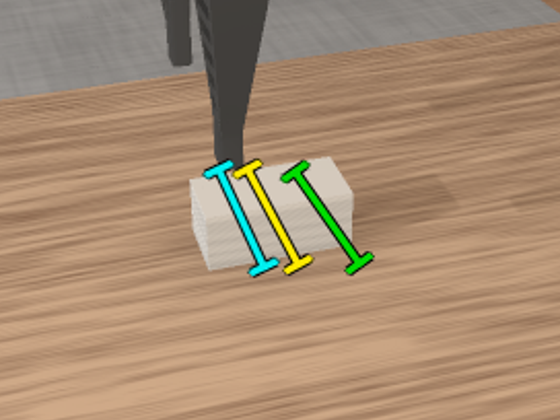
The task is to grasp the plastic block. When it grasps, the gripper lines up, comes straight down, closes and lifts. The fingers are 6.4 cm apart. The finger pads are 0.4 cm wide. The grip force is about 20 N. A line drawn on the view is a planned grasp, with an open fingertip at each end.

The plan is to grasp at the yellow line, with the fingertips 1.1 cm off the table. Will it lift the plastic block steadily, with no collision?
Yes.
